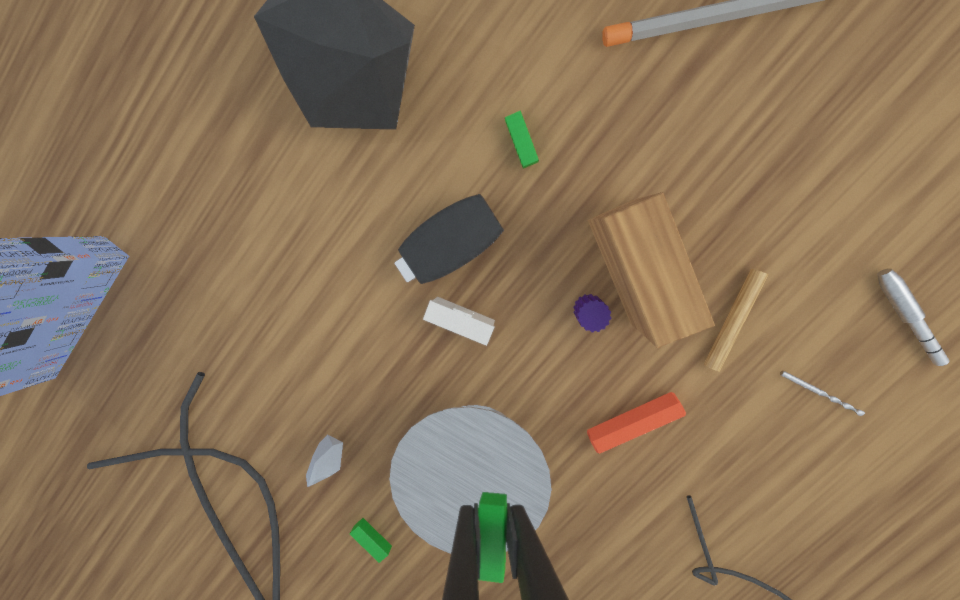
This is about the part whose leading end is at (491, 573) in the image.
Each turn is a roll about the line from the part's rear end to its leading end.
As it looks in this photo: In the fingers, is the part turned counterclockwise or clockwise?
Clockwise
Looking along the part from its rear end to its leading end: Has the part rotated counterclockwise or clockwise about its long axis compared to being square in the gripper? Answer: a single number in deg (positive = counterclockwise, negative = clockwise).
-12
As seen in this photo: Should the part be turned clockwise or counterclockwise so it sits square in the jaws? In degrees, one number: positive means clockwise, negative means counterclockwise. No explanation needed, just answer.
-12
